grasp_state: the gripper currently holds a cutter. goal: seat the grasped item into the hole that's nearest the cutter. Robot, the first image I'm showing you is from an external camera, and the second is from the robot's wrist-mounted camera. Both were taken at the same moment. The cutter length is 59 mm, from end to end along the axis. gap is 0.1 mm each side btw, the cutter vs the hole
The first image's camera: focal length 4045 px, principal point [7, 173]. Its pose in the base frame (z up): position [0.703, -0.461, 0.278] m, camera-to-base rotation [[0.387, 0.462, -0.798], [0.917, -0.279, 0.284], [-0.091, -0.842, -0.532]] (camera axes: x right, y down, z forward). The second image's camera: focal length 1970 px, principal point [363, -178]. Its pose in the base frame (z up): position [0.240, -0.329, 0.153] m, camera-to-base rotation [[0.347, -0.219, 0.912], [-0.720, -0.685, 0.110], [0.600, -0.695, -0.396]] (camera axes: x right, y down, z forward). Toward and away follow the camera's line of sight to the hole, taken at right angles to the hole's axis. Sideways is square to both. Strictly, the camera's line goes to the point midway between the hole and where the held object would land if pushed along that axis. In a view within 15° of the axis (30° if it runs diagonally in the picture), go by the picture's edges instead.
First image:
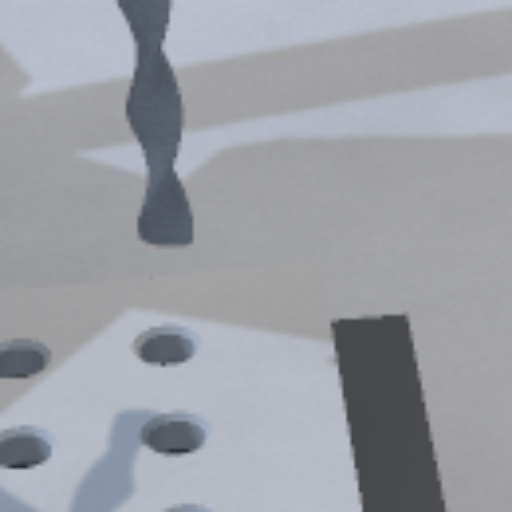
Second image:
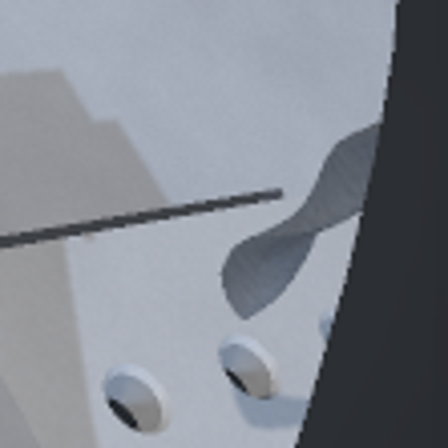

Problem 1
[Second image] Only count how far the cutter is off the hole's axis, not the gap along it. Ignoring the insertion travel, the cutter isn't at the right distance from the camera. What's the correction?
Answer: Bring it closer to the camera.
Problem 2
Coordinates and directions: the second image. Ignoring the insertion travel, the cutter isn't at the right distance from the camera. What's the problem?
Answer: It's too far from the camera.
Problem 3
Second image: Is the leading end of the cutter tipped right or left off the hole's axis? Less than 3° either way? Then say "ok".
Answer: ok
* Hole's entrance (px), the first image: [166, 345]
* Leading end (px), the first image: [166, 239]
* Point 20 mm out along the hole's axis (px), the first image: [152, 184]
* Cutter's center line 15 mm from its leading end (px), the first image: [154, 115]
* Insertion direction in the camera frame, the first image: [0.09, 0.84, 0.53]
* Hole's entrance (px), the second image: [138, 398]
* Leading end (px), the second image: [235, 292]
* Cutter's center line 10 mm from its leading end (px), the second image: [305, 223]
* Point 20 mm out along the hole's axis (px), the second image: [269, 262]
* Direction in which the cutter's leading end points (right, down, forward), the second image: [-0.62, 0.69, 0.39]
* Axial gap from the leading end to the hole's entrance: 14 mm
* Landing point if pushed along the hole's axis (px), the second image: [143, 387]
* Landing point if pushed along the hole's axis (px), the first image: [176, 352]
